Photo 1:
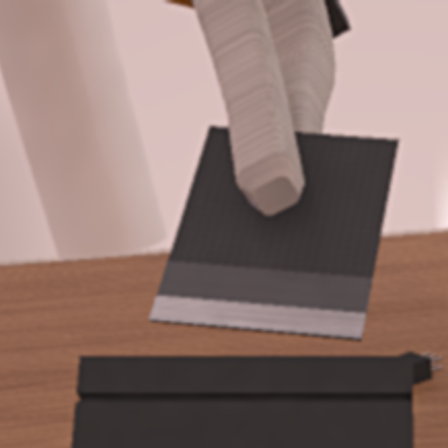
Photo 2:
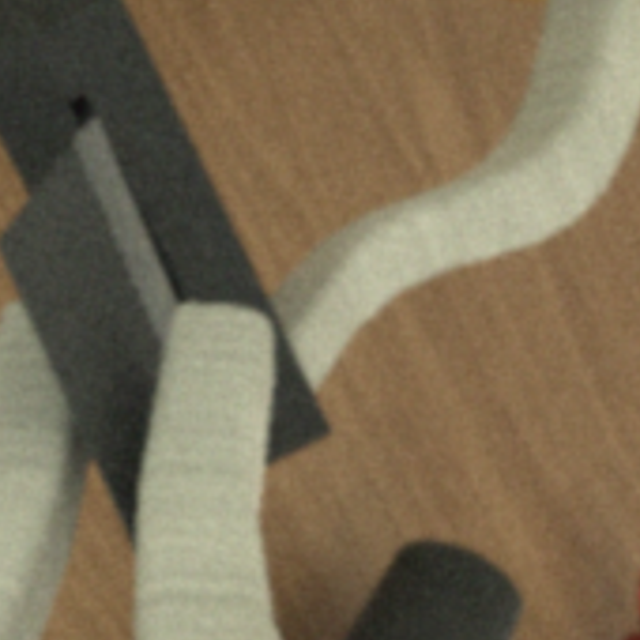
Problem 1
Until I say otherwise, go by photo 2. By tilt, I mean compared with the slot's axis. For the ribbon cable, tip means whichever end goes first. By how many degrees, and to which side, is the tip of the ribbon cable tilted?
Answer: 11° to the right
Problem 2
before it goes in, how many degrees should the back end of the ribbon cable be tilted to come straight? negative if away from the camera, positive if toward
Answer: -7°
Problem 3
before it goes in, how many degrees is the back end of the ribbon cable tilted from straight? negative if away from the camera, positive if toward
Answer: +7°
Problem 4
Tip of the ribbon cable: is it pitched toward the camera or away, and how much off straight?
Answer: Away, 7°
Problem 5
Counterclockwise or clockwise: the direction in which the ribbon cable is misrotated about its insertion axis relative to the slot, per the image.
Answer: clockwise
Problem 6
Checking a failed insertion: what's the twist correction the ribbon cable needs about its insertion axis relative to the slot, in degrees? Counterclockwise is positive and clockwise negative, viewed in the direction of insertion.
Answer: 3°
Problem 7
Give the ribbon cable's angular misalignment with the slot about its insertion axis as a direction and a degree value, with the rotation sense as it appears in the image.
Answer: clockwise 3 deg
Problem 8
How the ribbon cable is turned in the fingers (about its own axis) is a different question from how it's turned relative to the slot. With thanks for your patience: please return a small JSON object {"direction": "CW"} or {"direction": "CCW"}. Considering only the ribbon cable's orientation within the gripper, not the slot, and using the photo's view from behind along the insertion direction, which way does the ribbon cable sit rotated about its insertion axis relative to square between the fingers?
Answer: {"direction": "CCW"}
